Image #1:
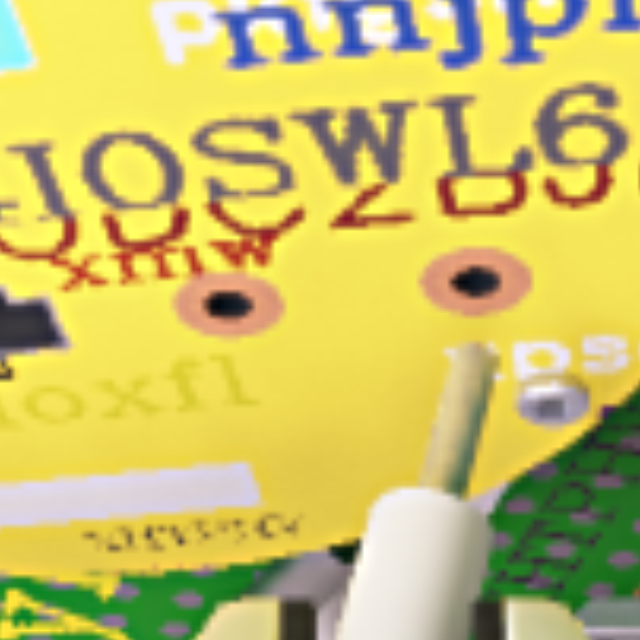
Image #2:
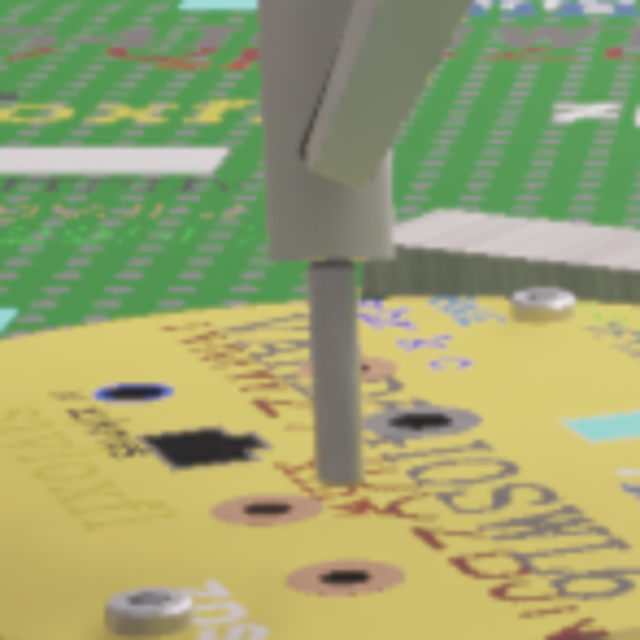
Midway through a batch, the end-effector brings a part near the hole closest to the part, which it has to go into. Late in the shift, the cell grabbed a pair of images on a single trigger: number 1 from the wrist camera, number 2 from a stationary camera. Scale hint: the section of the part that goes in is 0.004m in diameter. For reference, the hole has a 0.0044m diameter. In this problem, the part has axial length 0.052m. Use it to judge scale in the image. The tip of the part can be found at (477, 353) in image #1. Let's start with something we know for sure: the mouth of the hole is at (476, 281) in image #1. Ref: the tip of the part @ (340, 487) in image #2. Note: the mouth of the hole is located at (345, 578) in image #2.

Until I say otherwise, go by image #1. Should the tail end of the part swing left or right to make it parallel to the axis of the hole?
right
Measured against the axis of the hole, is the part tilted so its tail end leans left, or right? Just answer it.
left
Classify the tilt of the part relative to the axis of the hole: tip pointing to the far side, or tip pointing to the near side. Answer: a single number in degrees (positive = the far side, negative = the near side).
4
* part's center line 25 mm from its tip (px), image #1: (413, 598)
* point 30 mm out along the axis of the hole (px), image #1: (485, 585)
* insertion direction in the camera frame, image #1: [0.00, -0.89, 0.46]
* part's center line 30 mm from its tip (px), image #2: (325, 106)
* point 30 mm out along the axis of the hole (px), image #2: (324, 210)
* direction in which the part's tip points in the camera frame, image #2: [0.02, 0.99, 0.13]
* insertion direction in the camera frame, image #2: [0.00, 0.93, 0.36]
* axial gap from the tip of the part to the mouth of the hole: 8 mm
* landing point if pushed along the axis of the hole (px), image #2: (345, 577)
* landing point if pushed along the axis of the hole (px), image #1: (475, 281)
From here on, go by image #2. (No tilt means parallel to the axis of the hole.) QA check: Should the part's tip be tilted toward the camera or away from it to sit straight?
The tip should be tilted 13° away from the camera.
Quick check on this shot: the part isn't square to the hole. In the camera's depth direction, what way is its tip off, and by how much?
Toward the camera, 13°
